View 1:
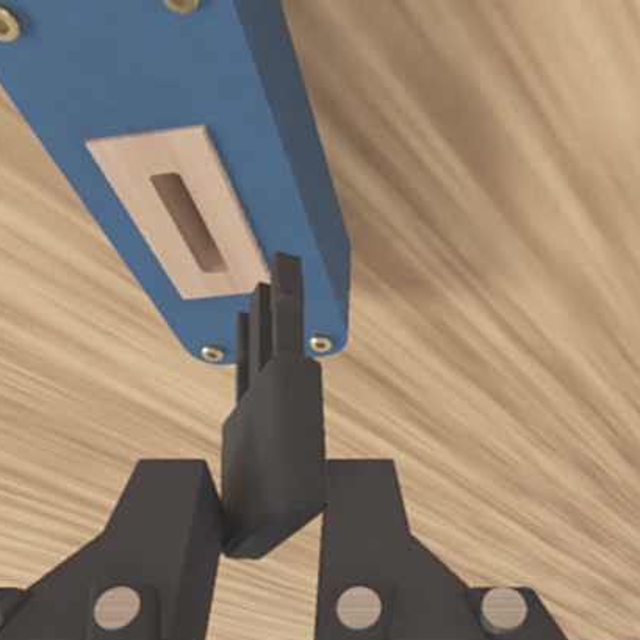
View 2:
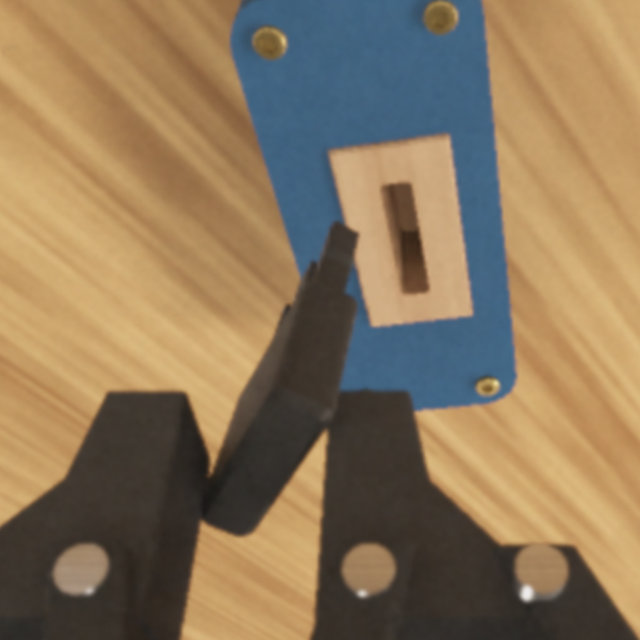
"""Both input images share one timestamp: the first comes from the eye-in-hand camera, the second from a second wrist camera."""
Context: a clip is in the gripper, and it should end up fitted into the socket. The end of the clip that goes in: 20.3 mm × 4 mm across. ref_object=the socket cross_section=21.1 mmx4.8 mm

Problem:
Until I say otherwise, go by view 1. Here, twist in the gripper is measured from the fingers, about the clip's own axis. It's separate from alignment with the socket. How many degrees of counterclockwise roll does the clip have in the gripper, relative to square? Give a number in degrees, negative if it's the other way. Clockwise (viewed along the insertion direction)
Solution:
-29

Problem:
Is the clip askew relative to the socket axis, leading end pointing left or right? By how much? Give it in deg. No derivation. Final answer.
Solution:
6 degrees left

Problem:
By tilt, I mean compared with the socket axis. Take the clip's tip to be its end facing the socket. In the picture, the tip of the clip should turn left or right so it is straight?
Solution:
right

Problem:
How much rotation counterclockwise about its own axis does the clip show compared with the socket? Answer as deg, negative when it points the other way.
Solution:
-37

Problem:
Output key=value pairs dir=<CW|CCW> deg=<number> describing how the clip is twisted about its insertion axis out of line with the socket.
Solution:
dir=CW deg=37

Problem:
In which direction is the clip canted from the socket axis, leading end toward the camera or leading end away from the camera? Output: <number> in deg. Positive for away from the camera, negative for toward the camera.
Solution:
-3

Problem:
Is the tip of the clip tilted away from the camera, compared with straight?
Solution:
No

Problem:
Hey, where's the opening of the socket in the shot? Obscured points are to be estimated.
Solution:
(191, 227)

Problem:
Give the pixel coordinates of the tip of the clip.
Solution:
(266, 289)

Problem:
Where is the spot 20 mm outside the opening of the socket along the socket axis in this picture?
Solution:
(172, 329)

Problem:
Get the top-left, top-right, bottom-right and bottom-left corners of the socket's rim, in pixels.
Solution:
(146, 175), (178, 171), (230, 271), (202, 274)

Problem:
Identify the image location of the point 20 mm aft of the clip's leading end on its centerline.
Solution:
(268, 407)

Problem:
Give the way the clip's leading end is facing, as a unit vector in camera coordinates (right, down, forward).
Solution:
[-0.08, -0.91, 0.41]

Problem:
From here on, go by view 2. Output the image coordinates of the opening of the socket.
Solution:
(406, 241)

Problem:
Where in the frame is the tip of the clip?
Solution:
(319, 274)

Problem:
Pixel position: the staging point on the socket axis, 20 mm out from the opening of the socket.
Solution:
(405, 329)

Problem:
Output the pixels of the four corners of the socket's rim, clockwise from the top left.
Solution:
(378, 185), (411, 180), (431, 292), (401, 296)

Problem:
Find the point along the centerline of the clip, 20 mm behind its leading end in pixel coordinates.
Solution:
(292, 363)

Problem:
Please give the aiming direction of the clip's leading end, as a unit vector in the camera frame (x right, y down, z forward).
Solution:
[0.08, -0.63, 0.78]

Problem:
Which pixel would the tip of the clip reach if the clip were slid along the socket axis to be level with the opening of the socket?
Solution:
(324, 229)

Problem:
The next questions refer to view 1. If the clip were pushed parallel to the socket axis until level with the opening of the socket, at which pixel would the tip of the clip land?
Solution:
(272, 237)

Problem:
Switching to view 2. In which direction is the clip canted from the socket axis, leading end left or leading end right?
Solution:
right

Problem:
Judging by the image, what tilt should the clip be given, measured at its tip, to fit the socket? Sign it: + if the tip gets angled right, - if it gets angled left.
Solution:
-5°
